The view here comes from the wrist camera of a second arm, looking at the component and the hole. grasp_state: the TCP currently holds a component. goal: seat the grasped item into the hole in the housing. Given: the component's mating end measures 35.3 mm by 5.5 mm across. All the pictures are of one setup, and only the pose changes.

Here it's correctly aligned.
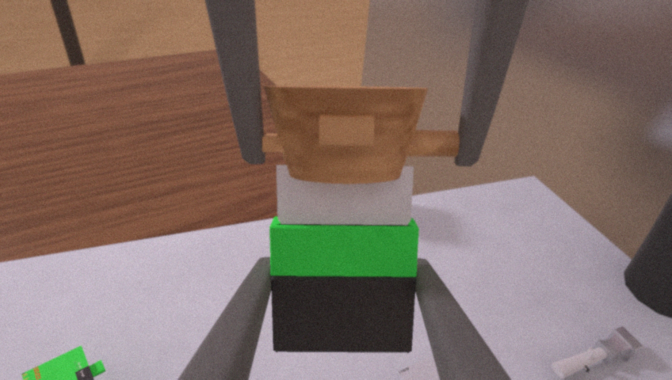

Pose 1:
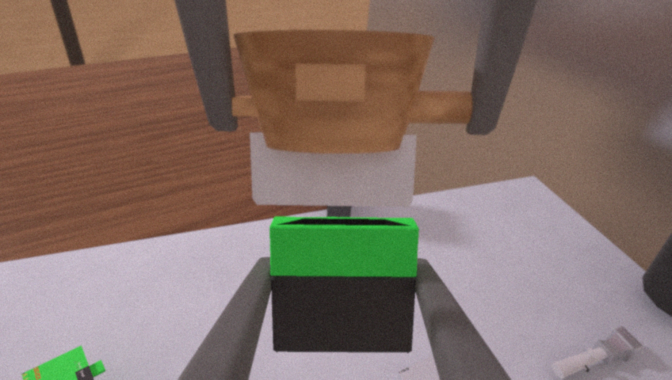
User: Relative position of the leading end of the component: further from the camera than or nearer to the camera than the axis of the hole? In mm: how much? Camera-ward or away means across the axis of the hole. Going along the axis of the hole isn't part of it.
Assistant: 17.5 mm nearer
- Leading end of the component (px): (332, 202)
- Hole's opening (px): (344, 221)

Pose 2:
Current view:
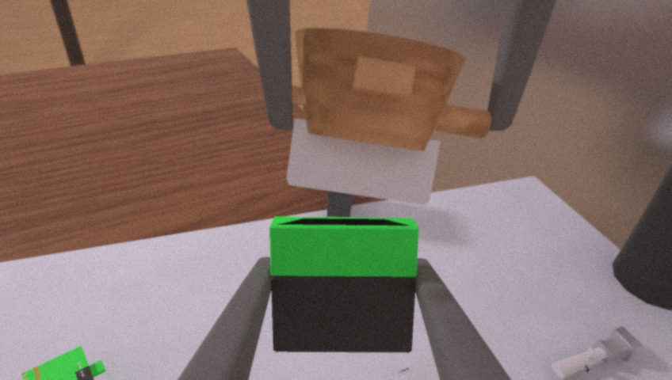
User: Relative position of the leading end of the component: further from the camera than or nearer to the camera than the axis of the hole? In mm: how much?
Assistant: 7.7 mm nearer
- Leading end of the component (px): (357, 193)
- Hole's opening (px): (344, 221)

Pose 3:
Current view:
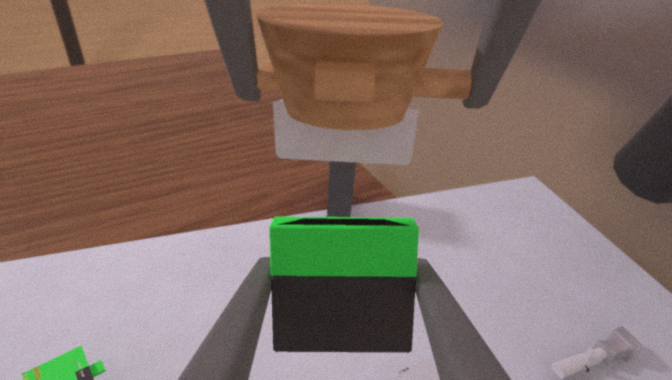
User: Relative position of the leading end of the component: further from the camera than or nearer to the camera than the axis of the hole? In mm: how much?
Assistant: 2.3 mm further
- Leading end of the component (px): (343, 156)
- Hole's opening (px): (344, 221)

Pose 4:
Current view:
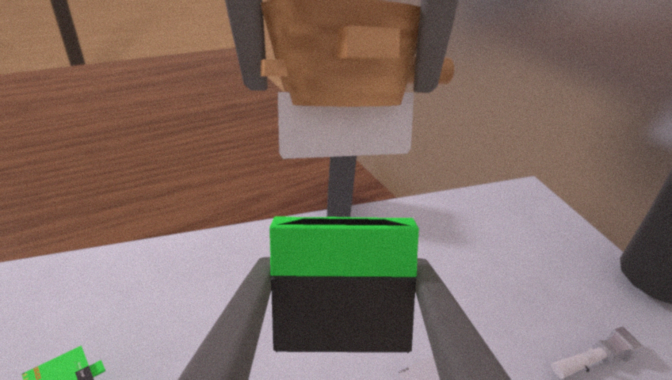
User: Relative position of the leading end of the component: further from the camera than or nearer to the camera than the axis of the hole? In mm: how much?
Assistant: 0.1 mm further
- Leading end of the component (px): (344, 154)
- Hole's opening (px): (344, 221)
